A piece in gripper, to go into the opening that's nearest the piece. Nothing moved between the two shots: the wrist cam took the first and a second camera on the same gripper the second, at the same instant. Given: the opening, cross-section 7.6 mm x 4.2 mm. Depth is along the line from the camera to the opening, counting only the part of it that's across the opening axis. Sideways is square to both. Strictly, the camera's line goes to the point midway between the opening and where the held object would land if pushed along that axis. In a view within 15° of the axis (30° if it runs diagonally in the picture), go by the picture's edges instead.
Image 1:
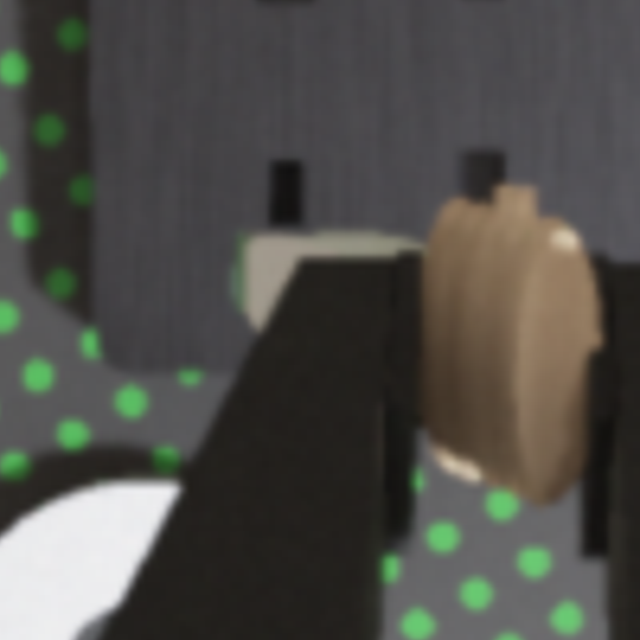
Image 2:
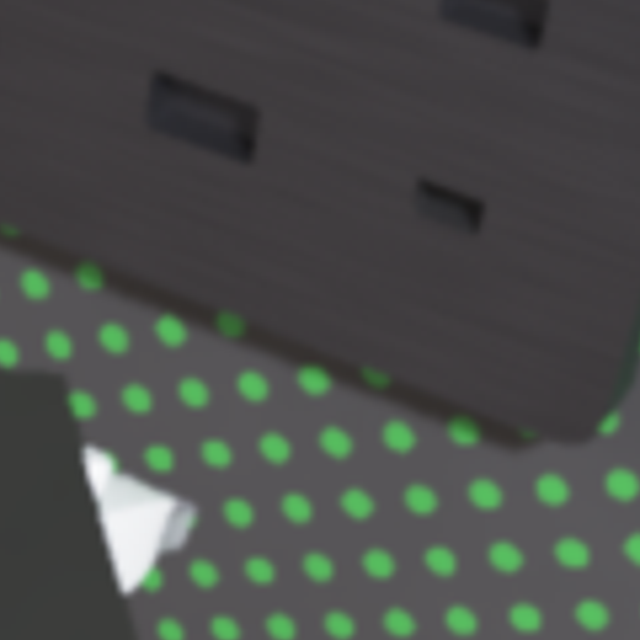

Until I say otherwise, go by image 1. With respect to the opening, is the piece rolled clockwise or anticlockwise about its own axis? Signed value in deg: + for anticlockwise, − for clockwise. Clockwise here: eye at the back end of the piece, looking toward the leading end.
-1
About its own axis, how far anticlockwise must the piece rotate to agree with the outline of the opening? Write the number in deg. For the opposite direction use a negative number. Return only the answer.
1
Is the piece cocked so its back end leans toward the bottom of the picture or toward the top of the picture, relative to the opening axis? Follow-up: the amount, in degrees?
0 deg
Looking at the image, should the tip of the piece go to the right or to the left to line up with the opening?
Left
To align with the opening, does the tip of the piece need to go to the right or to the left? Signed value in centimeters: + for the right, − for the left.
-0.29
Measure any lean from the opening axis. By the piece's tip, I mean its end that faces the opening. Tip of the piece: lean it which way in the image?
Right
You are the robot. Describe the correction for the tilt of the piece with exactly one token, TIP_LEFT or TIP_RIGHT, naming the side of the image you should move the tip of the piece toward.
TIP_RIGHT
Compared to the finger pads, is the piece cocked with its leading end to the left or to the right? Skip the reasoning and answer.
Left
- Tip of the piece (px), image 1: (250, 268)
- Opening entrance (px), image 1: (285, 194)
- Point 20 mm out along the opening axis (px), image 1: (268, 211)
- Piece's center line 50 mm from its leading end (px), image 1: (507, 351)
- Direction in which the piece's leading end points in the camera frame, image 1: [-0.46, -0.16, 0.88]
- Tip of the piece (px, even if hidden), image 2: (157, 509)
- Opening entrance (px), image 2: (447, 207)
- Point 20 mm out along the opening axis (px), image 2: (365, 296)
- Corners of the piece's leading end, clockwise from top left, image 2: (134, 480), (192, 506), (180, 537), (123, 512)
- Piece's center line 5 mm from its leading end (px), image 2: (135, 514)
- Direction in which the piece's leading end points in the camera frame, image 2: [0.43, -0.12, 0.89]
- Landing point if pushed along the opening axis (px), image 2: (458, 184)
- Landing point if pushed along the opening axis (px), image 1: (310, 199)
